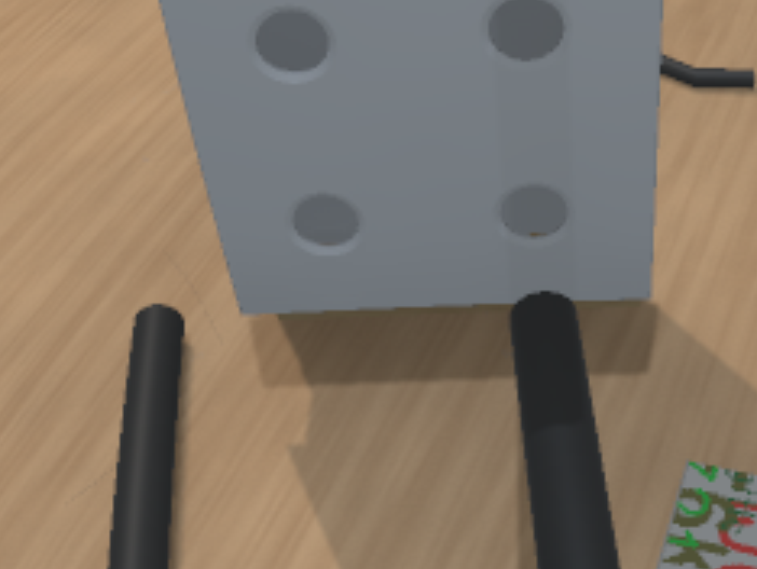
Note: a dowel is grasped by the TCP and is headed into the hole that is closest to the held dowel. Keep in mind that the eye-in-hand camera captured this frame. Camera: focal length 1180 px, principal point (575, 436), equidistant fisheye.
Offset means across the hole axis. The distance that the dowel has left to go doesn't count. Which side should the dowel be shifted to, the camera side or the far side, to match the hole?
The camera side, 3.7 mm.
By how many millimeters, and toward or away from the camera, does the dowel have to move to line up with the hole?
3.7 mm toward the camera.
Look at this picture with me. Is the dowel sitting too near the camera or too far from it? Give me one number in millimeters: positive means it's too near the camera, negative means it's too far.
-3.7 mm
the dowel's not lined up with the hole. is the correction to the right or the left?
to the left
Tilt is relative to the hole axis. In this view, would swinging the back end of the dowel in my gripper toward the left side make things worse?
No
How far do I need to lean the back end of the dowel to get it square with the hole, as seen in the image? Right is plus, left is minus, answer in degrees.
-5°
